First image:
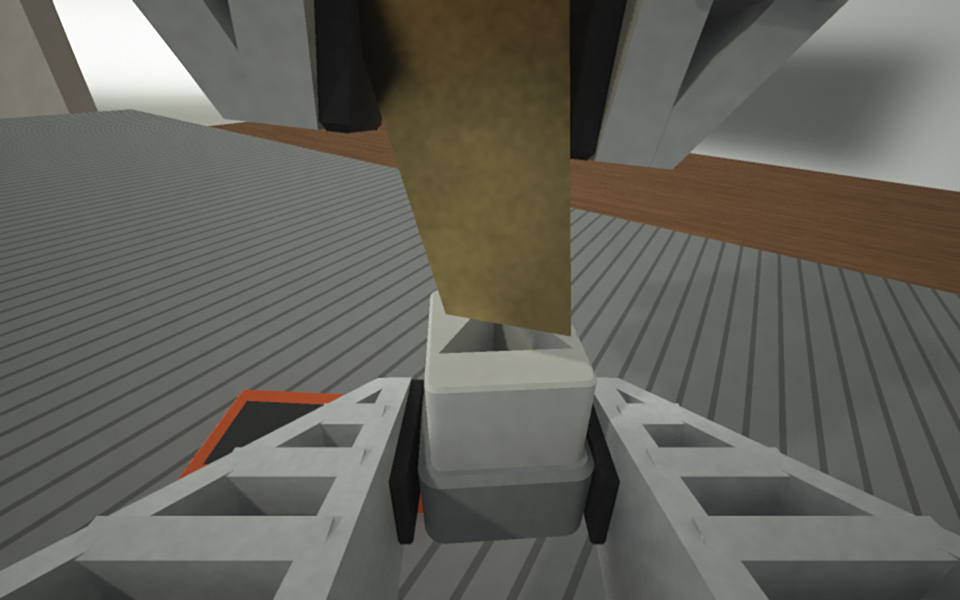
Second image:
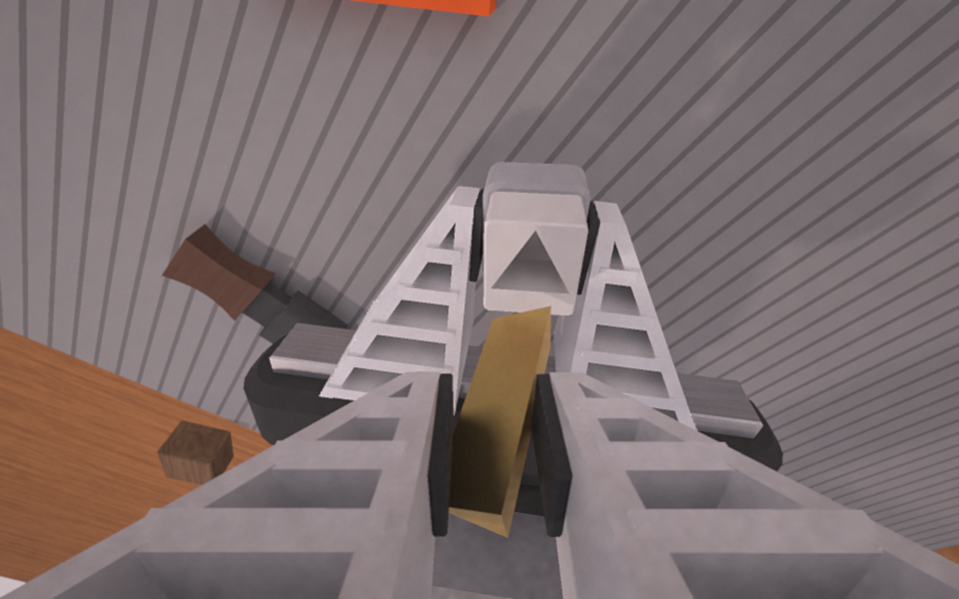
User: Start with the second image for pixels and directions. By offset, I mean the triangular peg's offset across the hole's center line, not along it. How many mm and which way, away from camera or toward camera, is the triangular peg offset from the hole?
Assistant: 5.6 mm away from the camera.
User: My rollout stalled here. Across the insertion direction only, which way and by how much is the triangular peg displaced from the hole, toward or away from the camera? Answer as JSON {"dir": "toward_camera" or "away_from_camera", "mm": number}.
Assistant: {"dir": "away_from_camera", "mm": 5.6}
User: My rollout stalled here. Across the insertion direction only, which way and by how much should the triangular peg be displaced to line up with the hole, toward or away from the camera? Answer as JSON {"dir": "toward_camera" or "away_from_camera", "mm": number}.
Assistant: {"dir": "toward_camera", "mm": 5.6}
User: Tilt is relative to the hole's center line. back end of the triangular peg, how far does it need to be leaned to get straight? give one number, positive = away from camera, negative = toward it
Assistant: -12.3°
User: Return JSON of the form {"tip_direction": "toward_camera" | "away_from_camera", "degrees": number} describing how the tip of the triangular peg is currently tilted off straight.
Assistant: {"tip_direction": "toward_camera", "degrees": 12.3}
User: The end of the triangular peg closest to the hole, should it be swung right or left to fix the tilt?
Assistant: It should be swung left.
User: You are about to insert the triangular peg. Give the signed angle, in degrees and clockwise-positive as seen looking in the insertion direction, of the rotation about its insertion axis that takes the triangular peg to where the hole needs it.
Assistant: -25.7°
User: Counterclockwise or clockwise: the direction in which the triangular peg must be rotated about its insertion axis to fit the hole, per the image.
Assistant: counterclockwise
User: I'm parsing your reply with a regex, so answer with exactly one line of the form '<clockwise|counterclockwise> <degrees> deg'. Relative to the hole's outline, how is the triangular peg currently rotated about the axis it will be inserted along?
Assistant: clockwise 25.7 deg
